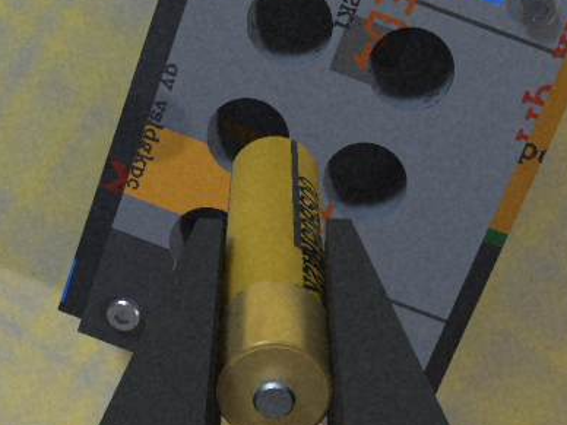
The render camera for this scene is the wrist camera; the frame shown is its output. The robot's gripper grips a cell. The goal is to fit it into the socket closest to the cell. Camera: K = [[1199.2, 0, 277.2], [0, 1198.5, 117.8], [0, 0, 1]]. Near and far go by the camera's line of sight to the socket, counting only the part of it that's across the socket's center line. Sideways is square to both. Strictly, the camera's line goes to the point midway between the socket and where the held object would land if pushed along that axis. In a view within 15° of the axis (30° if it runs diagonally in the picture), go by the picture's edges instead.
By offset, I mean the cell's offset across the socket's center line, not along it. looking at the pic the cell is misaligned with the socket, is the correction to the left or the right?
to the left

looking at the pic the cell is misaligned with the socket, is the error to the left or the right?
to the right

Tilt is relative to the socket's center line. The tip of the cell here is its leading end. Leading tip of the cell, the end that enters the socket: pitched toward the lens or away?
Toward the lens

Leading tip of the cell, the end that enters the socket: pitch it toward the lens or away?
Away

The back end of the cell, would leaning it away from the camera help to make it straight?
No

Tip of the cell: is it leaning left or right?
Left.

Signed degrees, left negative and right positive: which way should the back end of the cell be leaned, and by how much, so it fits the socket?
-9°

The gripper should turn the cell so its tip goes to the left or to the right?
So the tip goes to the right.
